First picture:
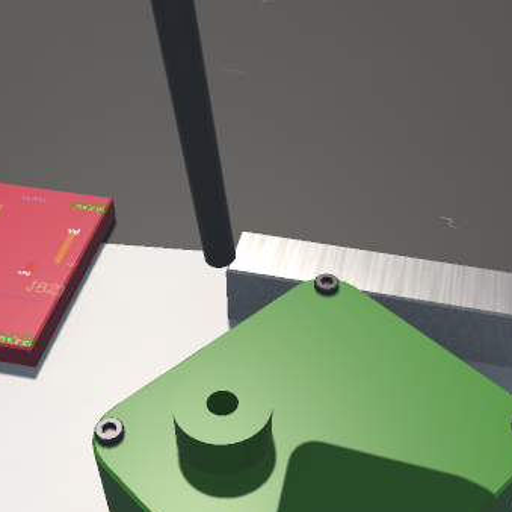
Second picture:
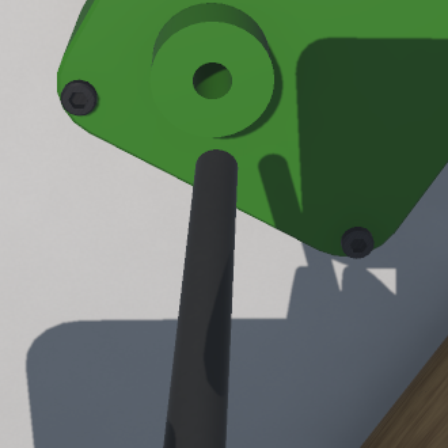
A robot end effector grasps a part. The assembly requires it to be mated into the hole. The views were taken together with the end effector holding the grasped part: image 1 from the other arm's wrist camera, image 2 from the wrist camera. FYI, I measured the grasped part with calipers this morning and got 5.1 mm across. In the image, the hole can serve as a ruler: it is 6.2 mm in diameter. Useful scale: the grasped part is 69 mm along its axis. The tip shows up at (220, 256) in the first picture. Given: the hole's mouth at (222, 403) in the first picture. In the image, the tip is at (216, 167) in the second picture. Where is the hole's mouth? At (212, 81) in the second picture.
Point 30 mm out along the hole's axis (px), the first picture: (216, 289)
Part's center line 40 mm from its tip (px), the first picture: (177, 28)
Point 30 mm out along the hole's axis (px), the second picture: (216, 166)
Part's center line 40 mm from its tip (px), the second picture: (195, 431)
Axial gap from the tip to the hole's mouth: 35.1 mm
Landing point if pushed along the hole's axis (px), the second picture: (212, 66)
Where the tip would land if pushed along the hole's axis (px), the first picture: (226, 393)
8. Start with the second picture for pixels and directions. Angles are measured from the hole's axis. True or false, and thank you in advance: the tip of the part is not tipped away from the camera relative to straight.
True
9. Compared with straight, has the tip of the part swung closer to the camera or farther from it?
closer
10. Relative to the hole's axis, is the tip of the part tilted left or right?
Right
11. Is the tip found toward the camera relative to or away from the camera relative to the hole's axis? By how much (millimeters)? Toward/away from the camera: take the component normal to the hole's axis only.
Toward, 2.4 mm
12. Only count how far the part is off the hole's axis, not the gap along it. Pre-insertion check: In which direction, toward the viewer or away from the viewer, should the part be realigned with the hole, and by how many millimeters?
Away from the viewer, 2.4 mm
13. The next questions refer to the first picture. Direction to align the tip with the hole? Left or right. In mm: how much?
Left, 0.8 mm
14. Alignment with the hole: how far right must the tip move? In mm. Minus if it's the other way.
-0.8
